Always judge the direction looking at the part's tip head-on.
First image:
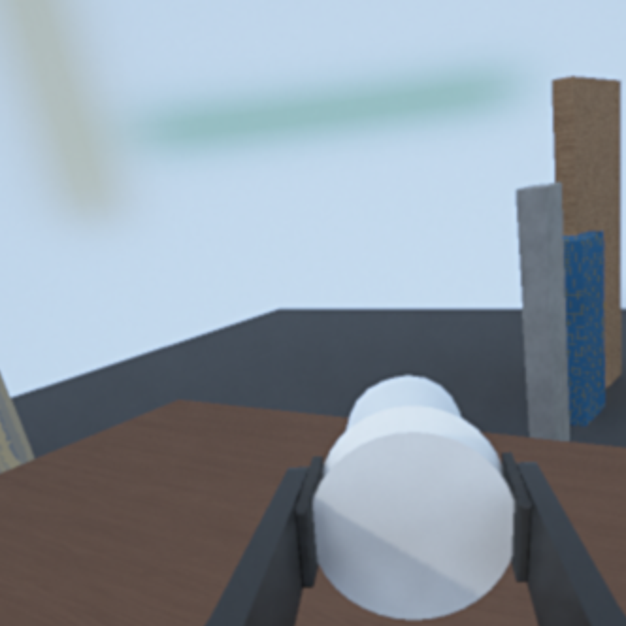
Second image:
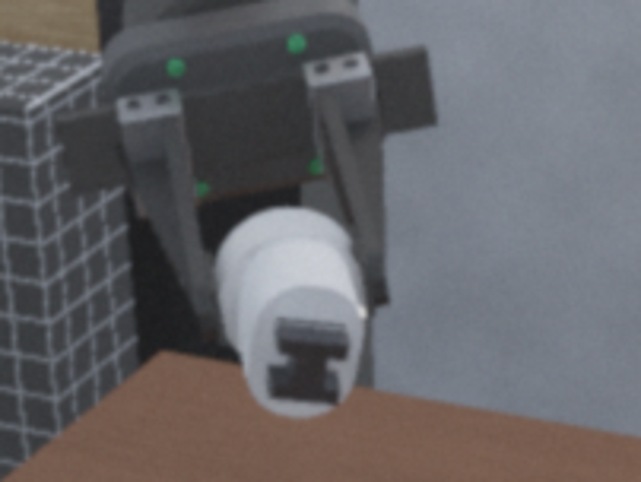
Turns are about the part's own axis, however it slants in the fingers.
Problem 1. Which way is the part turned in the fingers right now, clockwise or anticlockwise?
clockwise
